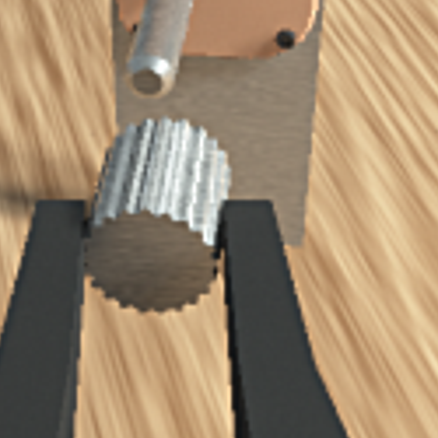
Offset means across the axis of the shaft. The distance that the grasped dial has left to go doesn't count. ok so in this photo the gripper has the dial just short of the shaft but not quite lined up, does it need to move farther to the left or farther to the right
farther to the left

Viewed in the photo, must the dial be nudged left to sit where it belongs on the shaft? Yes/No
Yes
